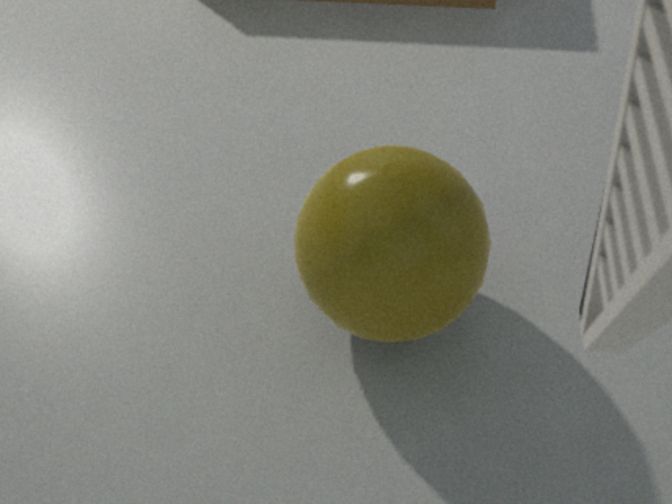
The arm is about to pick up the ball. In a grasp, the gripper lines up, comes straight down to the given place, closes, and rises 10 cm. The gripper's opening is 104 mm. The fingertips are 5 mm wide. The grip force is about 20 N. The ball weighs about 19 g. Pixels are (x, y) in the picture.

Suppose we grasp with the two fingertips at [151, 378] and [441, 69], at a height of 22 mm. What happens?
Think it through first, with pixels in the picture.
Way in: clear.
The fingers overlap it by 9 mm from their tips.
They only catch its edge, so the first finger pushes it aside.
Answer: A finger catches its edge, and pushes it aside.
